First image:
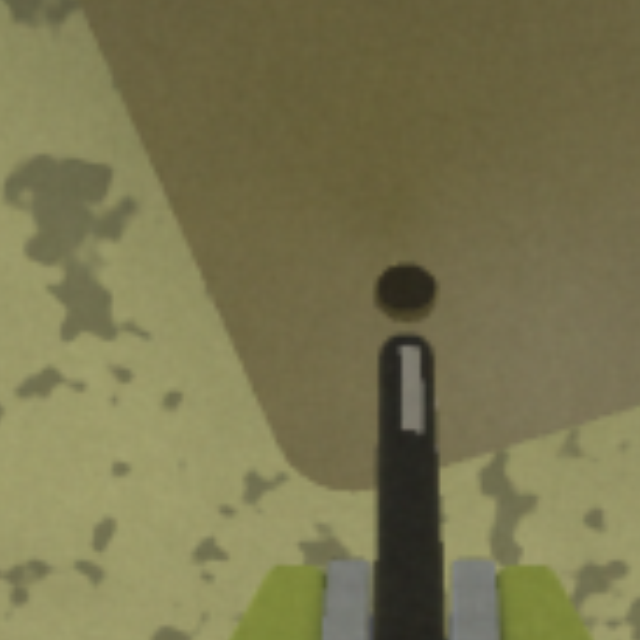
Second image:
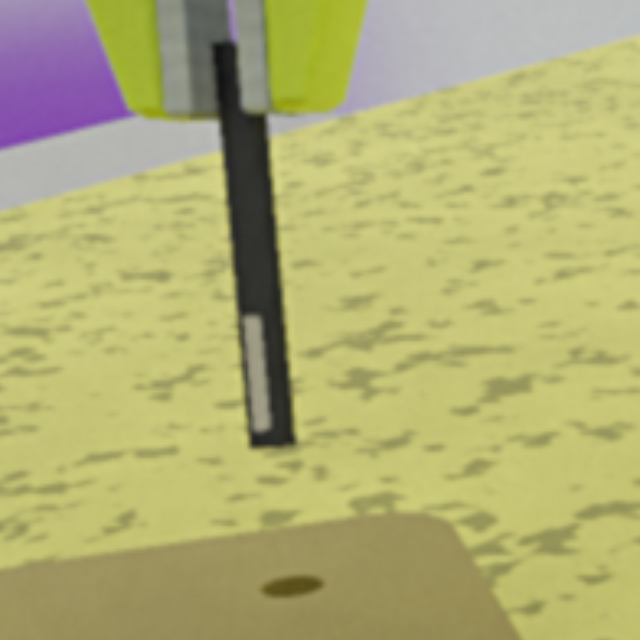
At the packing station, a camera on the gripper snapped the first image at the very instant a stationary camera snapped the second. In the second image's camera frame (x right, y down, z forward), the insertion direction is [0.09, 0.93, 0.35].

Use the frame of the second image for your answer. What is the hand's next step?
Swing the held peg's back end 2° to the left and 10° nearer to the camera, pivoting on its tip. Then guide it straight in.
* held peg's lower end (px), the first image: x=406, y=355
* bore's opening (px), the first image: x=406, y=293
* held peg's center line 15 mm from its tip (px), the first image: x=408, y=478
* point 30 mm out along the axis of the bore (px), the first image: x=405, y=455
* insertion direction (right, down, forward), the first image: [0.00, -0.33, 0.94]
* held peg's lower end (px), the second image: x=272, y=446
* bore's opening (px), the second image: x=292, y=586
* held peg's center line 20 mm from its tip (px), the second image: x=253, y=231
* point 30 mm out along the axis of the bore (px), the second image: x=251, y=279
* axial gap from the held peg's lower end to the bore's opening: 14.1 mm
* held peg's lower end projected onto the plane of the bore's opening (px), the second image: x=291, y=586
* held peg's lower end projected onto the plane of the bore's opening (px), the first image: x=406, y=292

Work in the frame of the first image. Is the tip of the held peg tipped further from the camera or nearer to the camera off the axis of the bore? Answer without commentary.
nearer

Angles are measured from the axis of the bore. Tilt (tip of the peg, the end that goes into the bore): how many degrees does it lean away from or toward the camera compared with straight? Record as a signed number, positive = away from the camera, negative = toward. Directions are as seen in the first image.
-11°
